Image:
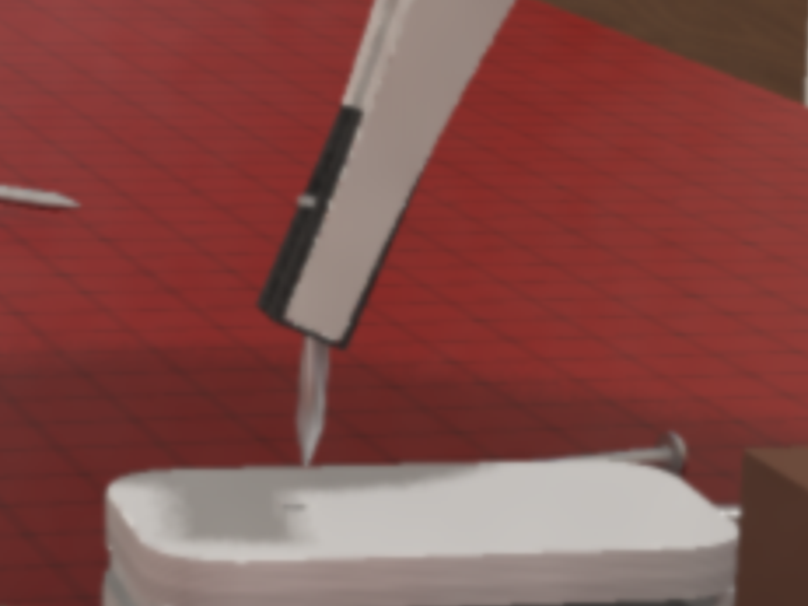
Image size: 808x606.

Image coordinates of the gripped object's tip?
(306, 464)
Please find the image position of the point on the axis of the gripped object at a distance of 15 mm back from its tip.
(315, 354)
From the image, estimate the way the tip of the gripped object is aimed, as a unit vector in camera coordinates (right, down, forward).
[-0.08, 1.00, 0.01]
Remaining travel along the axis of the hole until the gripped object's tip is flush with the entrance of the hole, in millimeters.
3.7 mm
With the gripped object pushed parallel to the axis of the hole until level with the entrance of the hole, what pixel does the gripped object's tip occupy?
(304, 491)
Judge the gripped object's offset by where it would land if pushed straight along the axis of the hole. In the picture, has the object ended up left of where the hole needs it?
No
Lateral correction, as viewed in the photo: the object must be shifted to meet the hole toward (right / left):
Left
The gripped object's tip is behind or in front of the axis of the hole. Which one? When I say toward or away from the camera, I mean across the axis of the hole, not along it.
behind
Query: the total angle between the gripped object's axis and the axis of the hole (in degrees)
7 deg
